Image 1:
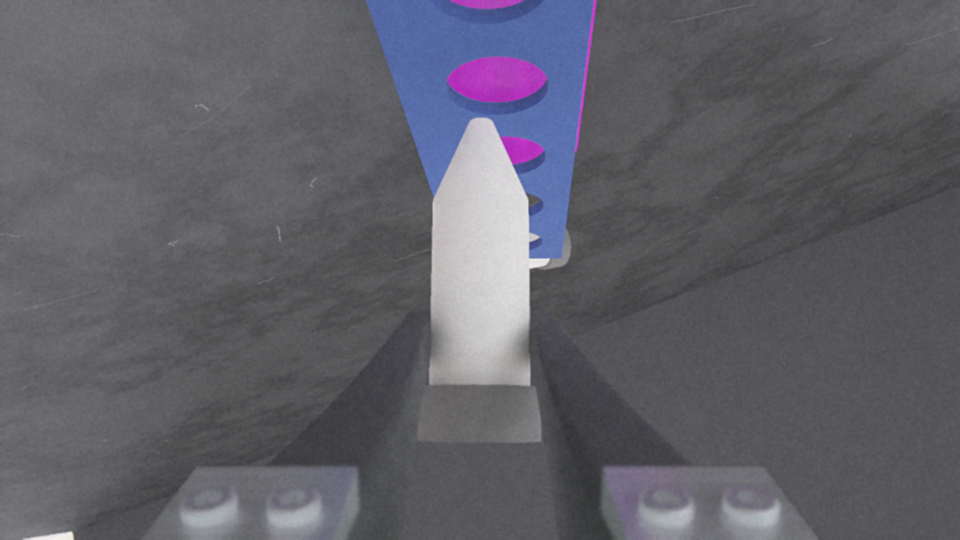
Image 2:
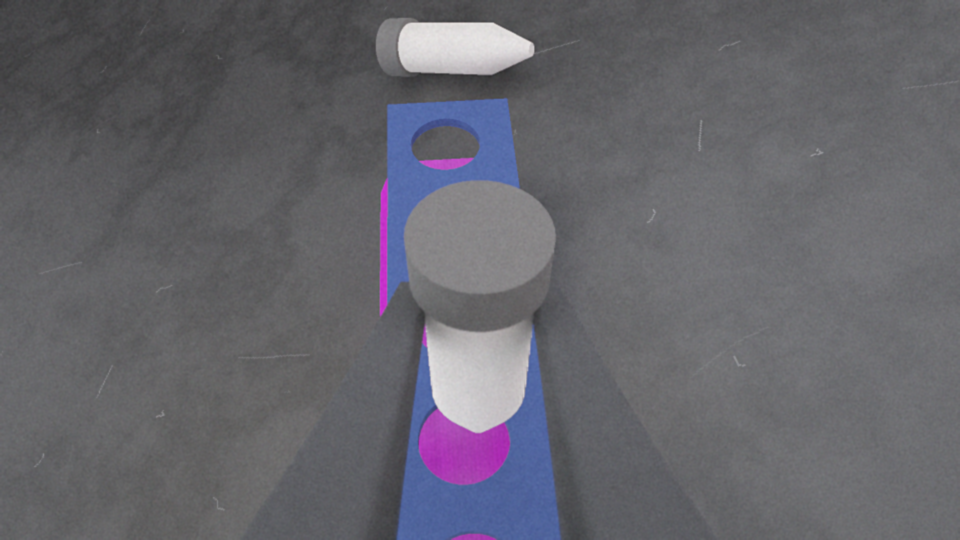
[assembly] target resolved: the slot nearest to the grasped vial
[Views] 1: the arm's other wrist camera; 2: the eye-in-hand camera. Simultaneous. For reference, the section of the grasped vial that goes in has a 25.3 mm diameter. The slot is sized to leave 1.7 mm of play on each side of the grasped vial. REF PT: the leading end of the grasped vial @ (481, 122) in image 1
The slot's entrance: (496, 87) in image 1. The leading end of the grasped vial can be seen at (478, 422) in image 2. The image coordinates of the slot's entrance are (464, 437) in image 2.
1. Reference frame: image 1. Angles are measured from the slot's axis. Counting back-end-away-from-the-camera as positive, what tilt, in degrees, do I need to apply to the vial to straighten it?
-5 degrees
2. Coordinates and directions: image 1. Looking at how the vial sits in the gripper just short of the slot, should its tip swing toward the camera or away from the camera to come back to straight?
Its tip should swing 5° away from the camera.
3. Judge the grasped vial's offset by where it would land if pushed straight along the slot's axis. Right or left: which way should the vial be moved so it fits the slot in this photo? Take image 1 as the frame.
right
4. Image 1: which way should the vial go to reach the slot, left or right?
right
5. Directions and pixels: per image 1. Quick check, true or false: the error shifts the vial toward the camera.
False
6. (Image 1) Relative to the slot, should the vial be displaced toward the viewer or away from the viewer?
Toward the viewer
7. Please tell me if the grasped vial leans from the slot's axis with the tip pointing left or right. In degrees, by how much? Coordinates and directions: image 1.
0°
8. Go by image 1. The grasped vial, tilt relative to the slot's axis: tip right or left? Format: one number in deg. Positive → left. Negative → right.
0
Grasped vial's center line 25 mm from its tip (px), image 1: (480, 209)
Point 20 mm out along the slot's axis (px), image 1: (497, 152)
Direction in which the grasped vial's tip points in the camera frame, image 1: [0.01, -0.98, 0.22]
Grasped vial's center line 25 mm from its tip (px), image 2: (478, 381)
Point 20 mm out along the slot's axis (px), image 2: (462, 413)
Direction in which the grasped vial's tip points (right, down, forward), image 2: [-0.01, 0.63, 0.78]
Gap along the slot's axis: 10.4 mm
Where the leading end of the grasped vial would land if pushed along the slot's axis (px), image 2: (478, 435)
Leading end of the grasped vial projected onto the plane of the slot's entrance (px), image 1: (481, 89)
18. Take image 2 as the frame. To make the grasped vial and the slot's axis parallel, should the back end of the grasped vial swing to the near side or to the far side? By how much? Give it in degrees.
5° to the near side
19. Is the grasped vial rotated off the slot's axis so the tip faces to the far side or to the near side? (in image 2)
Near side
